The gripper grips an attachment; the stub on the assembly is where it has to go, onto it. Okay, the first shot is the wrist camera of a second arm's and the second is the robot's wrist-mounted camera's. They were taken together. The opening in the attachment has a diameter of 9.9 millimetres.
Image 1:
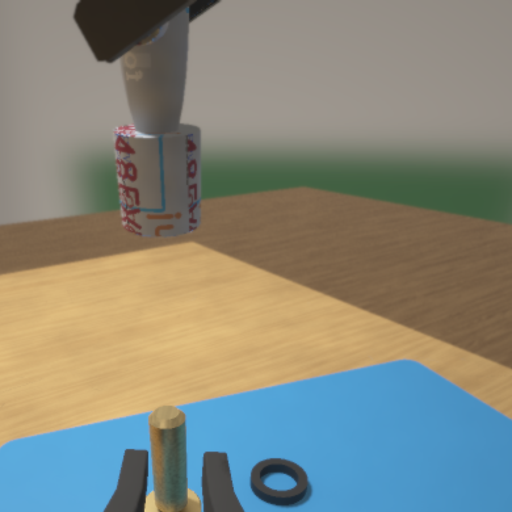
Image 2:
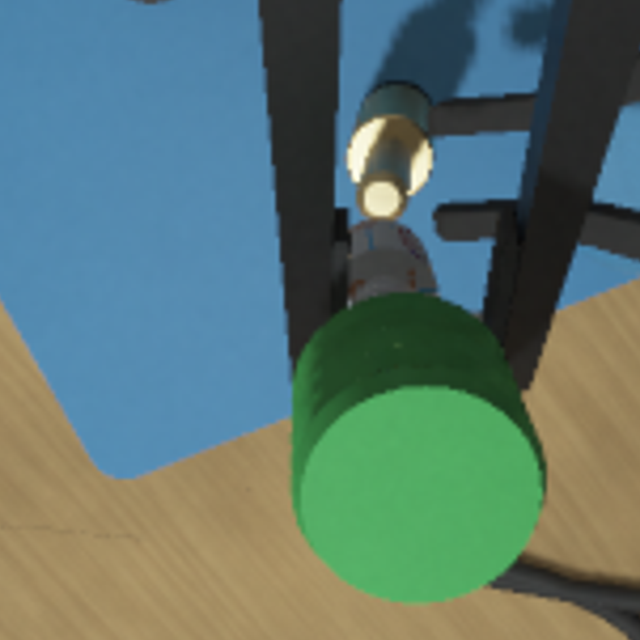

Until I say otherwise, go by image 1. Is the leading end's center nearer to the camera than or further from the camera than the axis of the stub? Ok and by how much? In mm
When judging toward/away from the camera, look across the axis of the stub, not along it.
1.7 mm nearer

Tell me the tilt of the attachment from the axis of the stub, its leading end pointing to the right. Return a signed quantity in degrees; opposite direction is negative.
0

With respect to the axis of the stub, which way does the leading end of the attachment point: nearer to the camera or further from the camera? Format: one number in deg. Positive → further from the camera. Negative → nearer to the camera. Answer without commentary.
6

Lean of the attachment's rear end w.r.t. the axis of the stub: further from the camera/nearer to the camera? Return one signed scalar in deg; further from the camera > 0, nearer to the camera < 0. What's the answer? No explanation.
-6
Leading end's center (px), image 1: (161, 224)
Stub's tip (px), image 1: (166, 412)
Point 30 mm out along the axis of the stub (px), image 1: (160, 299)
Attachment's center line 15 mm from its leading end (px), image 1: (157, 137)
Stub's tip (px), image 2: (381, 199)
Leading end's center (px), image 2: (377, 268)
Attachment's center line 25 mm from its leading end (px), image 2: (387, 323)
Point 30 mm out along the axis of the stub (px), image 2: (372, 246)
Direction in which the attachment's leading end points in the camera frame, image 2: [-0.01, -0.40, 0.92]
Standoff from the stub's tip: 46.1 mm
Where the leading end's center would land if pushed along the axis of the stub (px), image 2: (390, 192)
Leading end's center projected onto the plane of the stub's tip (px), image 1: (170, 415)

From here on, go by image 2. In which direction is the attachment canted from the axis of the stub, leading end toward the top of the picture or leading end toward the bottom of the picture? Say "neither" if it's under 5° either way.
neither
